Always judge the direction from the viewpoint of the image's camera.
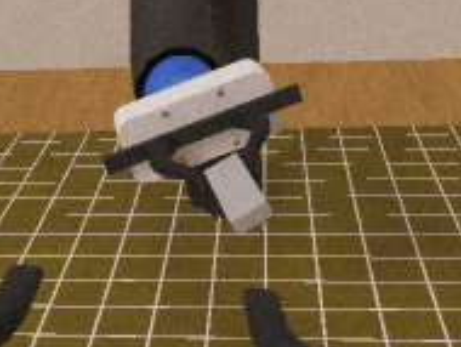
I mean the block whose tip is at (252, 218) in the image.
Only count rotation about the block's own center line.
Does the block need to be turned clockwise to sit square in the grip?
Yes
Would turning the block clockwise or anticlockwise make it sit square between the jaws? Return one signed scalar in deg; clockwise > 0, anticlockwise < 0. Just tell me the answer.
+10
